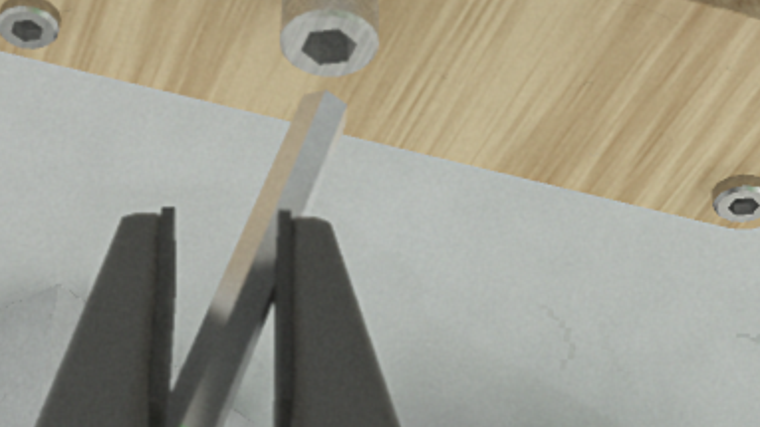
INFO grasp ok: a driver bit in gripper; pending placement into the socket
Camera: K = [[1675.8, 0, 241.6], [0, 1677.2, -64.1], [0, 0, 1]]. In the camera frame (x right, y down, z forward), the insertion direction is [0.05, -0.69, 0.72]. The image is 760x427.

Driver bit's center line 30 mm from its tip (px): [204, 392]
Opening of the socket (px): [328, 47]
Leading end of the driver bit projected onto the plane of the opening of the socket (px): [326, 47]
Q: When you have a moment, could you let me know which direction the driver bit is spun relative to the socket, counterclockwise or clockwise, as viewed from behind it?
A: Counterclockwise
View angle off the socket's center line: 48°
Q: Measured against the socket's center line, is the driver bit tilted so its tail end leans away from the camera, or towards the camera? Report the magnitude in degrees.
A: Towards, 10°
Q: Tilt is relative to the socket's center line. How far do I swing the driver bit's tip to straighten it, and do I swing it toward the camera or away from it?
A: 10°, toward the camera
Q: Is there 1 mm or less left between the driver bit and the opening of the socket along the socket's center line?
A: No
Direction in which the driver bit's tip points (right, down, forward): [0.30, -0.54, 0.79]
